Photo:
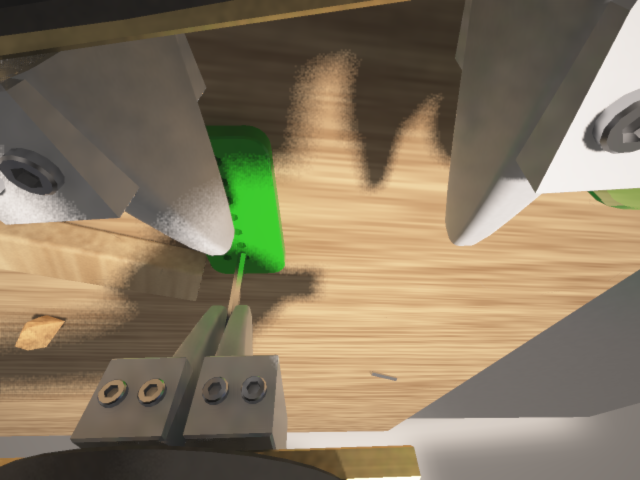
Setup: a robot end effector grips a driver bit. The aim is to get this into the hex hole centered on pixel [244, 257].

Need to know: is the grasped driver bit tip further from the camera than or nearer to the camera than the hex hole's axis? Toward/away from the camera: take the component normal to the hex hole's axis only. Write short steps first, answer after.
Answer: Tip at [242, 255], hex hole at [244, 257]
Gap along the axis ≈ 1.6 mm
Pushed straight in, it lands at [243, 251]
Its miss has a component of 5.0 px nearer to the camera
Scale that way ≈ 1.51 px/mm
Offset = 5.0 / 1.51 = 3.3 mm
=> Nearer
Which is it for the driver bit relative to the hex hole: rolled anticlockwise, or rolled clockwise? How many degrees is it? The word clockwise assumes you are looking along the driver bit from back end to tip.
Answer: Can't tell exactly from this view: somewhere between 22° clockwise and 23° anticlockwise. I'd look again from closer, or from another side.
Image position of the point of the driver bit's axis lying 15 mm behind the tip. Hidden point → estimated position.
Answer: [236, 287]
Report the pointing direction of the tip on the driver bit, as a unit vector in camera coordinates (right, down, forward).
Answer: [-0.03, -0.76, 0.65]
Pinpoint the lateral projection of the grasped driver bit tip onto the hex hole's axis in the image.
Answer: [244, 260]
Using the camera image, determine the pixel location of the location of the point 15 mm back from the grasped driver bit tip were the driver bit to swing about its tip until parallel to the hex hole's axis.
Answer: [236, 287]
